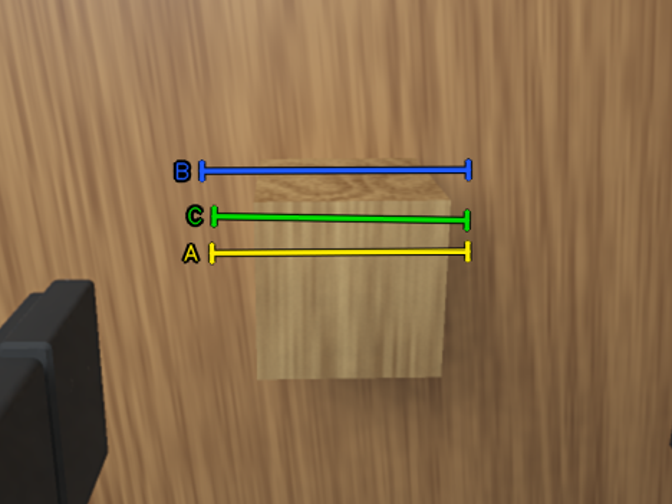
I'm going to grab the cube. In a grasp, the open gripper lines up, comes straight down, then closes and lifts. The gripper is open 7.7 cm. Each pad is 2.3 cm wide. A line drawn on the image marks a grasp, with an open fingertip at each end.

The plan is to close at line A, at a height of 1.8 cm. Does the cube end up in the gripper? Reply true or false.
true
